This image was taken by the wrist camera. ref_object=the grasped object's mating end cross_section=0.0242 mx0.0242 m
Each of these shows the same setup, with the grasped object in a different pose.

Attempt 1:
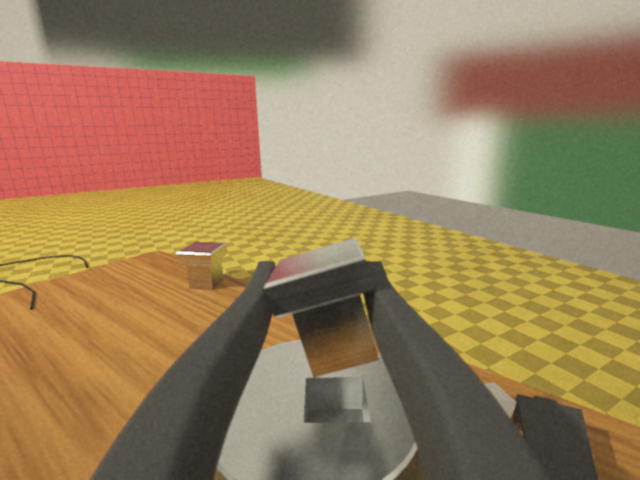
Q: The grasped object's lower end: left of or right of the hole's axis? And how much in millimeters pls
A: Right, 4 mm
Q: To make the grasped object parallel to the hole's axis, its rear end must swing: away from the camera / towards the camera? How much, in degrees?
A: Towards, 6.3°
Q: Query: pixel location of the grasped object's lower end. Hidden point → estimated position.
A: [344, 351]
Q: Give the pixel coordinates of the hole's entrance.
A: [335, 397]
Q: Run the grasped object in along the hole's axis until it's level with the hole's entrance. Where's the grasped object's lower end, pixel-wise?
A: [344, 396]

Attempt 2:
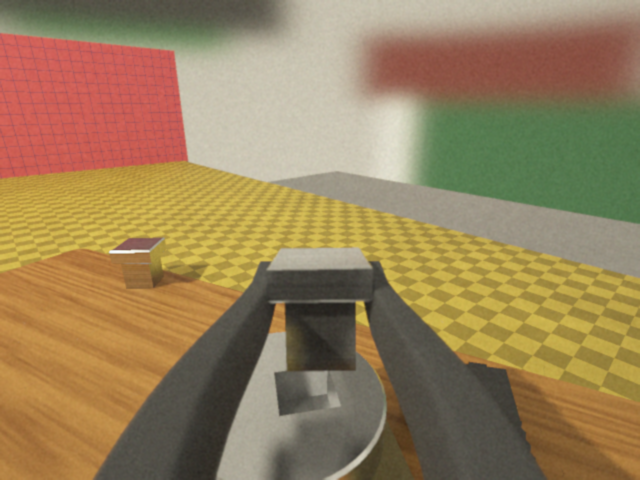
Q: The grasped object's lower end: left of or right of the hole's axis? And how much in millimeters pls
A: Right, 6 mm
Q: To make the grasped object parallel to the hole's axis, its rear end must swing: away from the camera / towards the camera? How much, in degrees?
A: Towards, 11.9°
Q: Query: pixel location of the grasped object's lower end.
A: [321, 354]
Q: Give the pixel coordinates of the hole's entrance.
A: [305, 388]
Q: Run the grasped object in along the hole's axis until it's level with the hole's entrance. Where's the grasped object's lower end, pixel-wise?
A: [321, 402]

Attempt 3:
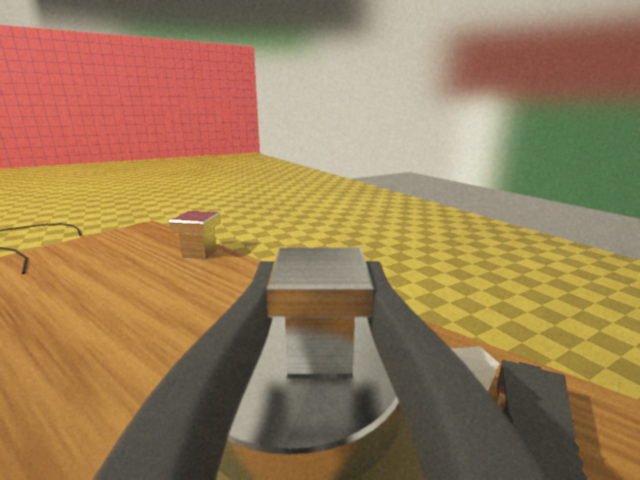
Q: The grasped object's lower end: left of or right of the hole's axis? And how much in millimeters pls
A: 0 mm
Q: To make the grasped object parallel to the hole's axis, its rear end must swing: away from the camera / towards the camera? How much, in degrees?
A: 0.0°
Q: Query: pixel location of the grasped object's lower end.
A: [319, 351]
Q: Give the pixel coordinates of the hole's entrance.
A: [319, 356]
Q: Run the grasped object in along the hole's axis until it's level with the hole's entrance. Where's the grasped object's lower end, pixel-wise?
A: [319, 356]
